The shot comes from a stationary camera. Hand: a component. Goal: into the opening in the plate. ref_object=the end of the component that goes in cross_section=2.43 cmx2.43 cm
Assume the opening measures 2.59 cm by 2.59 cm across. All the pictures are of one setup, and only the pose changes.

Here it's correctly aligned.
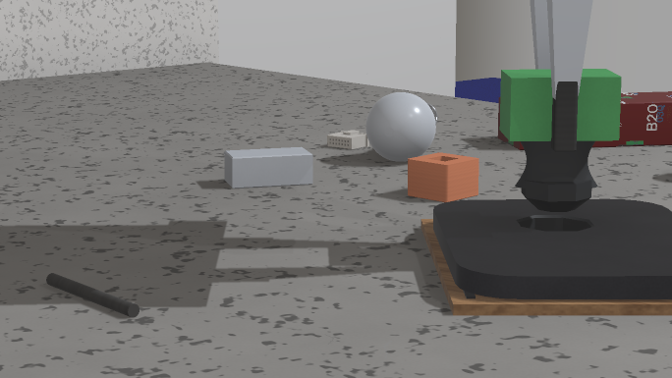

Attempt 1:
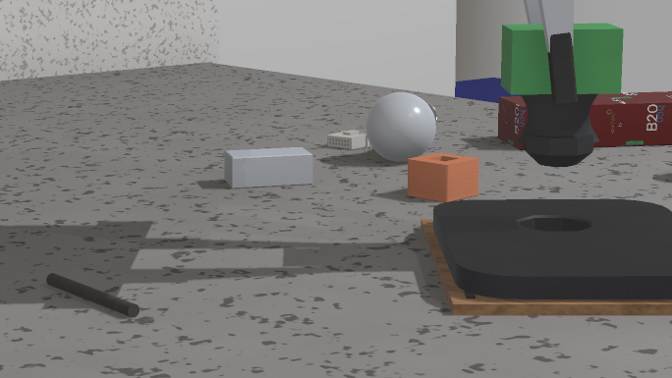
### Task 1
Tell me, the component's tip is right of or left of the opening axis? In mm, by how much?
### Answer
0.0 mm
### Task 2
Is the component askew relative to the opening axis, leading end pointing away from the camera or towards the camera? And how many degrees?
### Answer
0°
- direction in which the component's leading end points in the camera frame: [0.02, 0.98, 0.20]

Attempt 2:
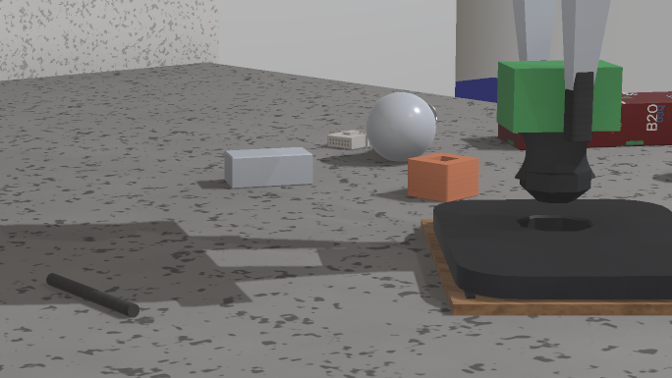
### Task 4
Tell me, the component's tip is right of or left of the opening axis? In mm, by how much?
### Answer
left, 0.5 mm
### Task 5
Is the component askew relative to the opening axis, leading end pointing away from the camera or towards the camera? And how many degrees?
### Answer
0°
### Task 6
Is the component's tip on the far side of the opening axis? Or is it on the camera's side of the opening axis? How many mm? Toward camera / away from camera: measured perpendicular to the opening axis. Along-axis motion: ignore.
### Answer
far side, 0.4 mm
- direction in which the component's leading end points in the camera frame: [0.01, 0.98, 0.19]

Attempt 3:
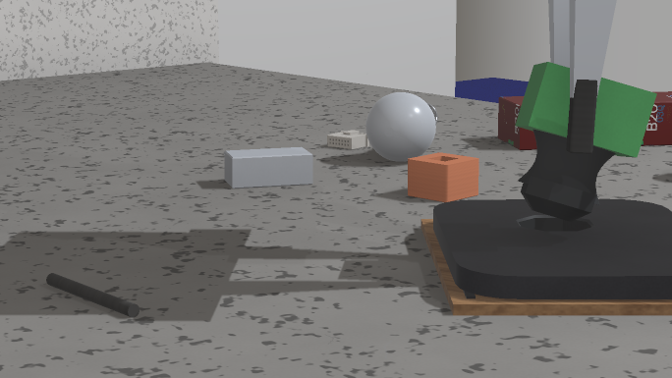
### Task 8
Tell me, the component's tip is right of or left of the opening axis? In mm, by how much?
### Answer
left, 1.5 mm
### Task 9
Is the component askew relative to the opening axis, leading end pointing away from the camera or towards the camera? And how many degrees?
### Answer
towards, 12°
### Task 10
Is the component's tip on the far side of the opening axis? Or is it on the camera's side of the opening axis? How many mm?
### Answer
camera's side, 26.7 mm
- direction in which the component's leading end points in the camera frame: [-0.28, 0.96, 0.06]

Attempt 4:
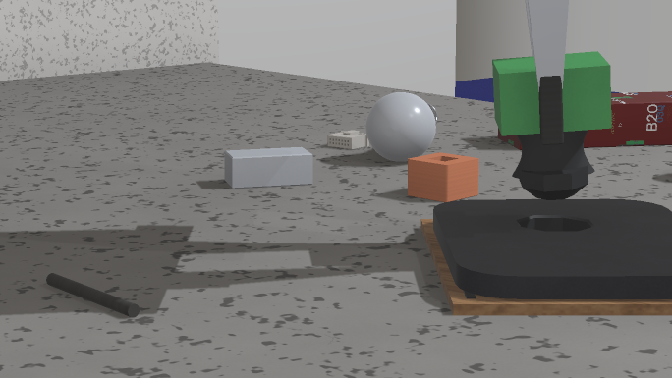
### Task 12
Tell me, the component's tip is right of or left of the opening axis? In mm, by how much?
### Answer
left, 0.7 mm
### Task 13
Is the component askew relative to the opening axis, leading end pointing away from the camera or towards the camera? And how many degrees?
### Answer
away, 6°
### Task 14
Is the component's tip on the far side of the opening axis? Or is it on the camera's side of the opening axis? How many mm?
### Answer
far side, 3.0 mm
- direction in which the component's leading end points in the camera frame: [0.10, 0.96, 0.27]

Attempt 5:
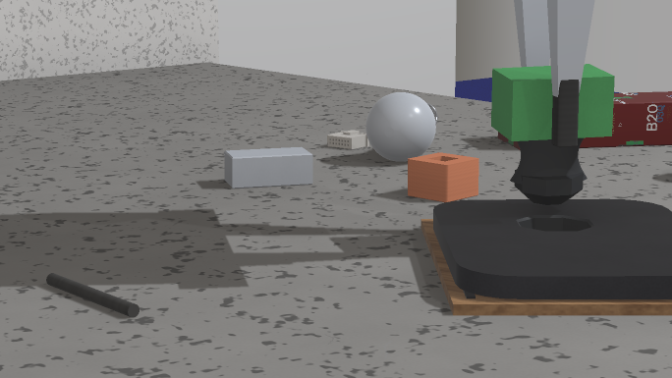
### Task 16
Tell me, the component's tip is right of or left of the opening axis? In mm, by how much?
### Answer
left, 3.0 mm
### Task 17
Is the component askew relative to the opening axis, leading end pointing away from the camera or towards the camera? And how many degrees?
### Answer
away, 4°
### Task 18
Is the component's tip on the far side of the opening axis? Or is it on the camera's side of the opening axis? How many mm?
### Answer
far side, 23.9 mm
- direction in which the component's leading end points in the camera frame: [0.03, 0.96, 0.27]
